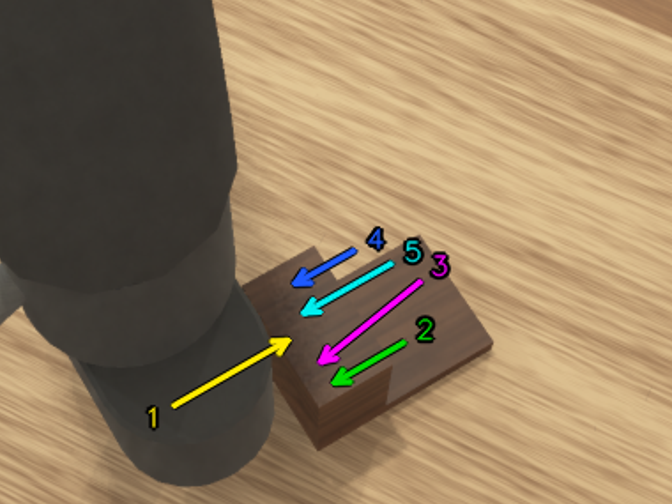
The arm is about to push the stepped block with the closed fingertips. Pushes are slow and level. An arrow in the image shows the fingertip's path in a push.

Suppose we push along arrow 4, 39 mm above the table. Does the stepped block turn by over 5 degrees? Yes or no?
Yes

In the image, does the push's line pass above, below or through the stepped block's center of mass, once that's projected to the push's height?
Above it

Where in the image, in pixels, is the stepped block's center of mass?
(334, 344)

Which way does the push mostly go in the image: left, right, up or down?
left

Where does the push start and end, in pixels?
From (353, 250) to (295, 283)
